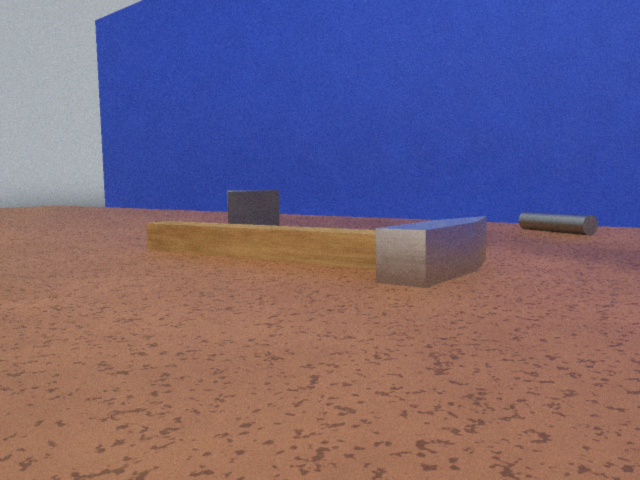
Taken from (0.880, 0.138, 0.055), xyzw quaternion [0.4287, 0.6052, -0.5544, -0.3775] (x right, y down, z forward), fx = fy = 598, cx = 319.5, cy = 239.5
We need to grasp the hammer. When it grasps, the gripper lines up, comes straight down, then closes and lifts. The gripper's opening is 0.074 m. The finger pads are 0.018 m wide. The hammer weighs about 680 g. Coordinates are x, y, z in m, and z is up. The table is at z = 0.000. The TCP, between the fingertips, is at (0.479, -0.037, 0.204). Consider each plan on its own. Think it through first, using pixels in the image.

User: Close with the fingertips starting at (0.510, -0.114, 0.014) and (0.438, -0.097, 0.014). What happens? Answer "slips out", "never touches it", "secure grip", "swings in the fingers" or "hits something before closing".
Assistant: Open fingertips: (174, 239) and (240, 231)
Their height above the table: 0.014 m
Way in: clear.
The fingers overlap it by 0.008 m from their tips.
Width at the pads: 0.026 m
Once gripped, the pads press on it head-on.
Weight: about 680 g
Center of mass: (413, 247), 0.180 m horizontally from the middle of where it's gripped
That's more twist than the pads can resist.
Answer: swings in the fingers

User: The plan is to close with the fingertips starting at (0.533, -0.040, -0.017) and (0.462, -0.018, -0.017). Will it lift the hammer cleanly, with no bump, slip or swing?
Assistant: Open fingertips: (252, 292) and (320, 276)
Their height above the table: -0.017 m
Way in: a finger hits the table at (334, 254).
Answer: No.
